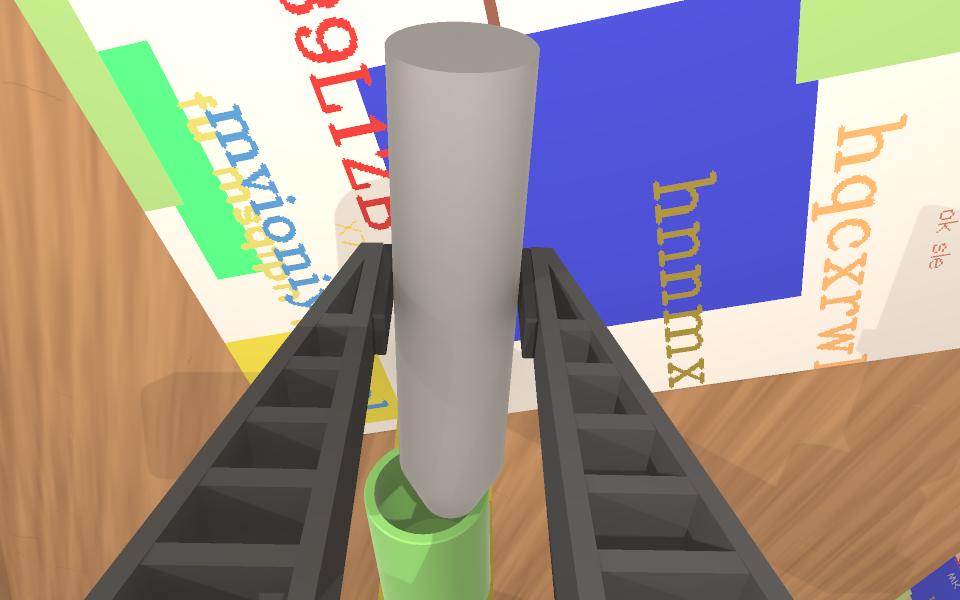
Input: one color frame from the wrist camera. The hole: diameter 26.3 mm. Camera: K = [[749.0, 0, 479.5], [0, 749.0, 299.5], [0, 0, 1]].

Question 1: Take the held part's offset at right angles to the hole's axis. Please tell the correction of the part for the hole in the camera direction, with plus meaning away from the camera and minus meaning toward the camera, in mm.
+4 mm
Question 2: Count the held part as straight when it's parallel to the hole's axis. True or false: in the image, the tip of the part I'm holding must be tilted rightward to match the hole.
True
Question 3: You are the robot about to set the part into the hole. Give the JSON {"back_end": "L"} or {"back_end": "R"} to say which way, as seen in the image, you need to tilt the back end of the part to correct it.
{"back_end": "L"}
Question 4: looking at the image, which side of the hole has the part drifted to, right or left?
right
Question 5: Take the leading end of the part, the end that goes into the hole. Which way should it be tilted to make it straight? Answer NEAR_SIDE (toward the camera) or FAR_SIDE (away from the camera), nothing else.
FAR_SIDE
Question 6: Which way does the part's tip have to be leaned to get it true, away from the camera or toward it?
Away
